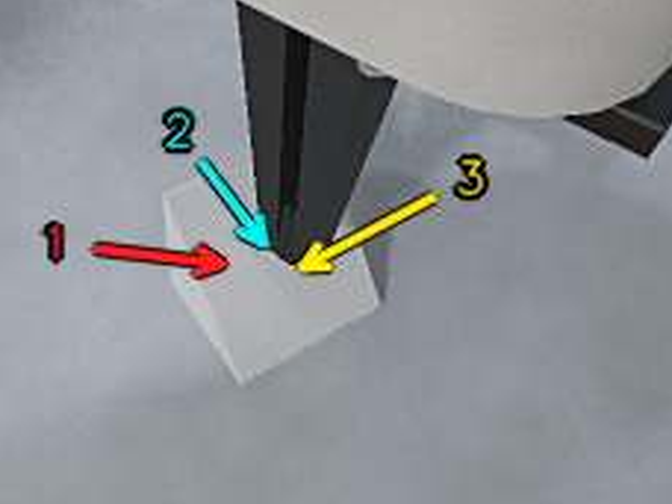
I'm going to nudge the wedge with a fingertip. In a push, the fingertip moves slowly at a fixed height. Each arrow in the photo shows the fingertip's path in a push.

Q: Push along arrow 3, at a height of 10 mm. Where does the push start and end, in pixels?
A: From (432, 197) to (302, 267)

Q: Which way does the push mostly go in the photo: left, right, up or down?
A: left

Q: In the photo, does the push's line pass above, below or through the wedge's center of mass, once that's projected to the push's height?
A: Below it

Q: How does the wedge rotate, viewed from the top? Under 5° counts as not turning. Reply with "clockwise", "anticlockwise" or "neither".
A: clockwise
